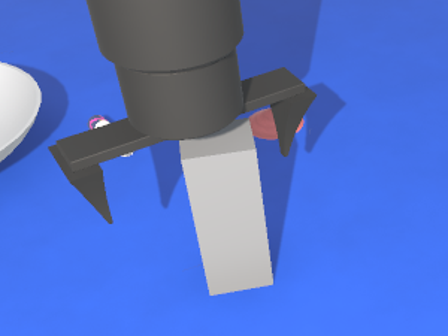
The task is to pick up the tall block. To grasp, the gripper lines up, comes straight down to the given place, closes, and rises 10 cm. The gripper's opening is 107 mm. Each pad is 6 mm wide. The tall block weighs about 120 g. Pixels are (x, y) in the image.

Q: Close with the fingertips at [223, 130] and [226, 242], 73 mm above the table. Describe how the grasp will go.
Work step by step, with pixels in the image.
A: Way in: clear.
The fingers overlap it by 30 mm from their tips.
Width at the pads: 33 mm
Once gripped, the pads press on it head-on.
Weight: about 120 g
Center of mass: [228, 210], 2 mm horizontally from the middle of where it's gripped
The pads can hold that.
Answer: It's held firmly, and lifts cleanly.
